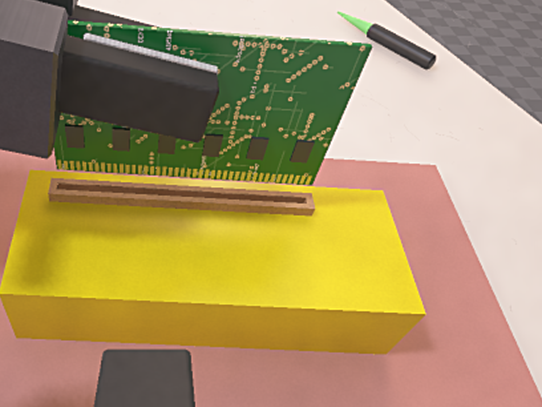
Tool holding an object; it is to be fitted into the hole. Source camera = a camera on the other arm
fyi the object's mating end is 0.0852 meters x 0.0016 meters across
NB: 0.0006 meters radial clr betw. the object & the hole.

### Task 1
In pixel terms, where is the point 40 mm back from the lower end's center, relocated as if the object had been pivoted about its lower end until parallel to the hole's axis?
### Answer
(202, 56)
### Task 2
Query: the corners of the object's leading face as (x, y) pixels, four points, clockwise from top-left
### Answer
(63, 167), (305, 182), (306, 185), (63, 170)
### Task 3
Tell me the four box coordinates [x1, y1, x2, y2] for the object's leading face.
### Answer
[63, 167, 306, 185]
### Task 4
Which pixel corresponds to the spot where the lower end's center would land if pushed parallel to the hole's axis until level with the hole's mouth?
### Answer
(183, 192)
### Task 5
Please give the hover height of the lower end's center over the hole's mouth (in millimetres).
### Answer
7.0 mm
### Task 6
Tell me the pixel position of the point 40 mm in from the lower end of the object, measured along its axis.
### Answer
(202, 56)
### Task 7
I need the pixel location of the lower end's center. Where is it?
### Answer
(186, 176)
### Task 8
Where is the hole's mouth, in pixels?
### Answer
(183, 193)
